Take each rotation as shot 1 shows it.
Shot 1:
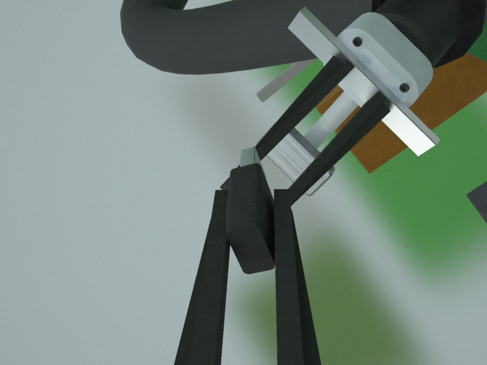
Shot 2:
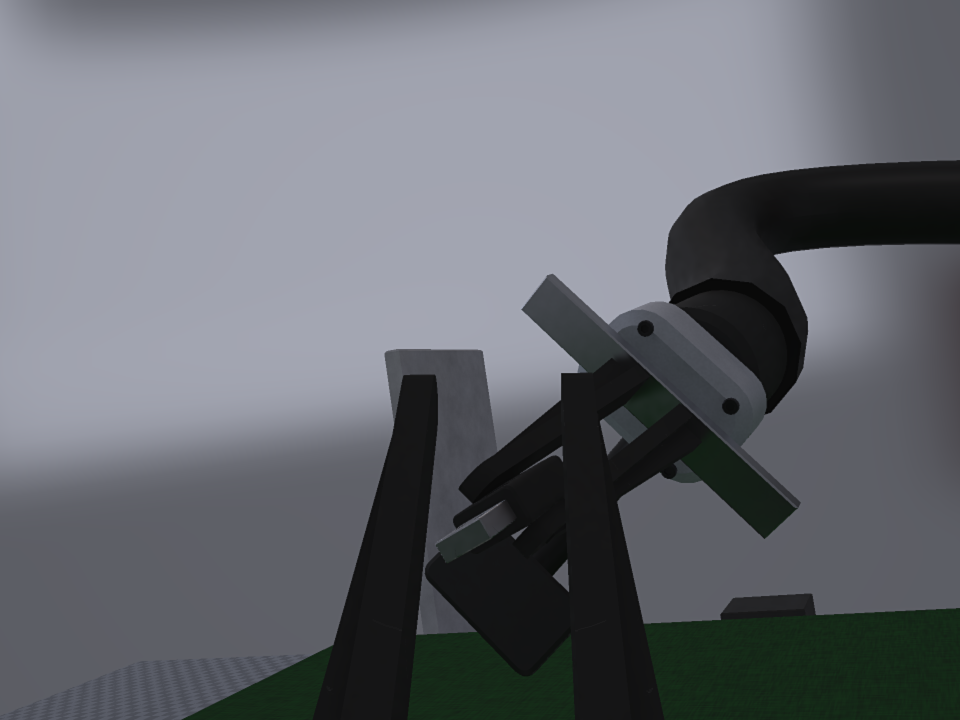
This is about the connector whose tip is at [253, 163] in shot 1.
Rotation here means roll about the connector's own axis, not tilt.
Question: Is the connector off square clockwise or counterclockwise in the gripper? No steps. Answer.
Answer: Counterclockwise
